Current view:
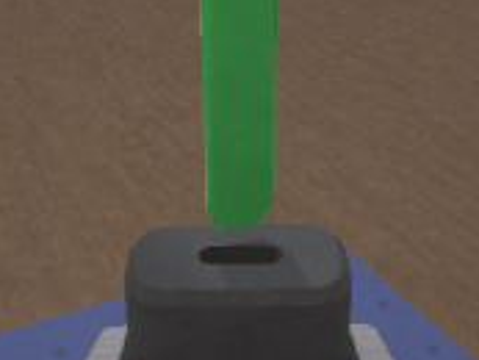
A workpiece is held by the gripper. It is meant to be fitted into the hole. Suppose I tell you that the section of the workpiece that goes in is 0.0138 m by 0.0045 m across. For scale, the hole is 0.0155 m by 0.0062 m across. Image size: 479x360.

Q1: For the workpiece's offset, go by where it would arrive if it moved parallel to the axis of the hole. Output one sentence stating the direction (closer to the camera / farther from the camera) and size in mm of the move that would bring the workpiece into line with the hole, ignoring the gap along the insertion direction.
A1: Move it 6.5 mm closer to the camera.
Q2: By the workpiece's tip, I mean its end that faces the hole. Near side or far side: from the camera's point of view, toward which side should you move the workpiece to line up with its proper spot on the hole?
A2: Near side
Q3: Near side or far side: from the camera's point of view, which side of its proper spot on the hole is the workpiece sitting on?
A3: Far side
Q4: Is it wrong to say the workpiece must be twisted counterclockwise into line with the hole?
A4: Yes
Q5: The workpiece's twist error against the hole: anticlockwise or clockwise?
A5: The twist error is anticlockwise.
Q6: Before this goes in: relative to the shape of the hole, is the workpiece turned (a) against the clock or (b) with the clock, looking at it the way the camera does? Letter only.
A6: a
